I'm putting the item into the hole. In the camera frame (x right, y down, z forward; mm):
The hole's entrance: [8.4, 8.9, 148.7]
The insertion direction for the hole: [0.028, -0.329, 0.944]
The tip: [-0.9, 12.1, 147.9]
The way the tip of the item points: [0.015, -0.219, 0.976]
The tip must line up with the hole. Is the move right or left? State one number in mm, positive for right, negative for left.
9
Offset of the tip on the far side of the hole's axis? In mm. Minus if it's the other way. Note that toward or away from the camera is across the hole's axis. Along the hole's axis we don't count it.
3
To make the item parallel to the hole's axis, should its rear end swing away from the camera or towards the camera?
away
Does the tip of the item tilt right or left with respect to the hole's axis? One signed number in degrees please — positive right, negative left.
-1
